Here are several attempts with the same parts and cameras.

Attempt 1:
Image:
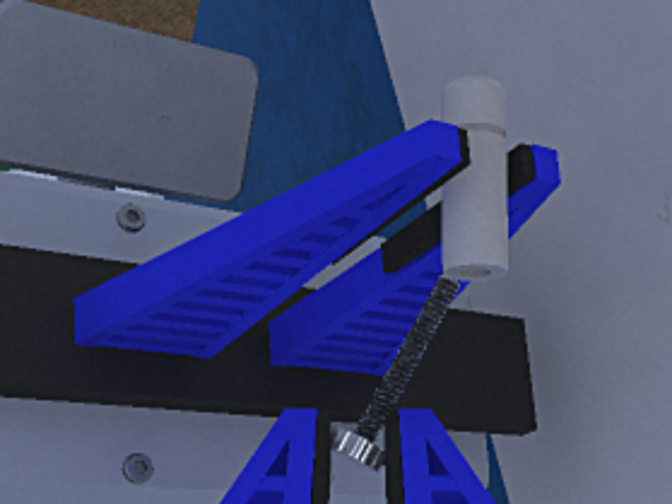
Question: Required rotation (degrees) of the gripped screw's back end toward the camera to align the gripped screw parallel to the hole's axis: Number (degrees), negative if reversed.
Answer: -3
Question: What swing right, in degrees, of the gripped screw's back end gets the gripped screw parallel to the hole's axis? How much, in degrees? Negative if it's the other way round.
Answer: +29
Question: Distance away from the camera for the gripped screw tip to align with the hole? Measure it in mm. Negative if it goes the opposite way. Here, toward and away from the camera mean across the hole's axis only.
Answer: +2.2
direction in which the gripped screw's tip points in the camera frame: [0.48, -0.87, 0.12]

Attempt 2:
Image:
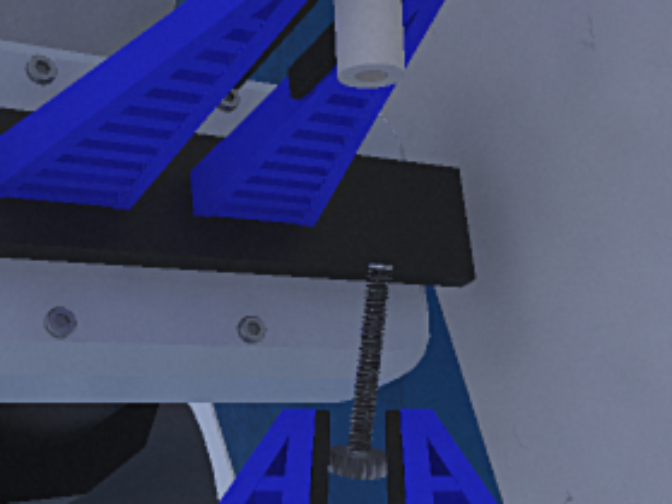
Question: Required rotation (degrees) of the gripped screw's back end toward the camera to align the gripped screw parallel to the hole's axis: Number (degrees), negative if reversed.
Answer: +15
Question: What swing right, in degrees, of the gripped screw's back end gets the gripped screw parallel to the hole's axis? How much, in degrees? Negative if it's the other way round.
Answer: +9
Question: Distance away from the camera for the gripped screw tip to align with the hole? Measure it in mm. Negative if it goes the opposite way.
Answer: +2.0
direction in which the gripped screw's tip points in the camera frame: [0.11, -0.98, -0.18]

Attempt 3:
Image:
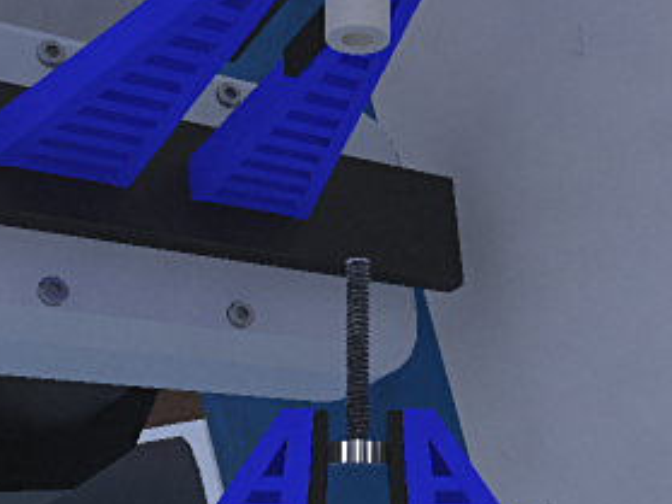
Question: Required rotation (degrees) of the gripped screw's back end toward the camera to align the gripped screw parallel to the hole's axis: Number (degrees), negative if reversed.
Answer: 0
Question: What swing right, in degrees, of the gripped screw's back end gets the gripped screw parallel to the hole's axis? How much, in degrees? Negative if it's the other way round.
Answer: 0
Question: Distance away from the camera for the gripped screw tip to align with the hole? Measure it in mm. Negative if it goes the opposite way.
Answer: 0.0
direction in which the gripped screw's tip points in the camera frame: [0.00, -0.99, 0.14]

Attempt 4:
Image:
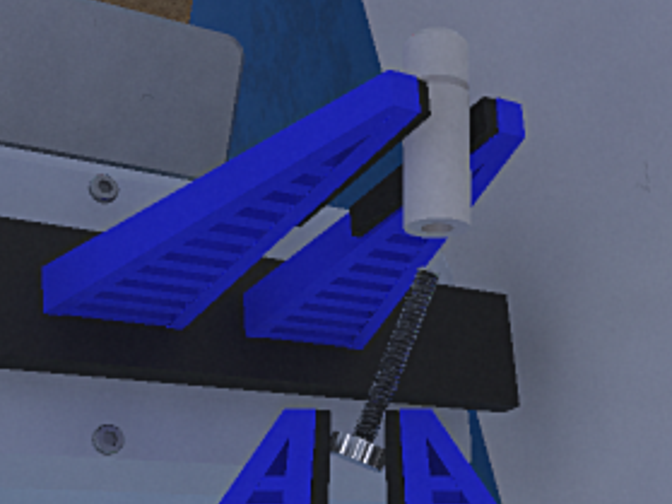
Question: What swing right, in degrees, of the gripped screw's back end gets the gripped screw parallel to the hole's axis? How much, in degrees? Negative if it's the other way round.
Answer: +21
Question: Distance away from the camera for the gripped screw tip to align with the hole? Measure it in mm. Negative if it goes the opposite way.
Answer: -1.4
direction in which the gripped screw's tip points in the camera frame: [0.37, -0.92, 0.13]
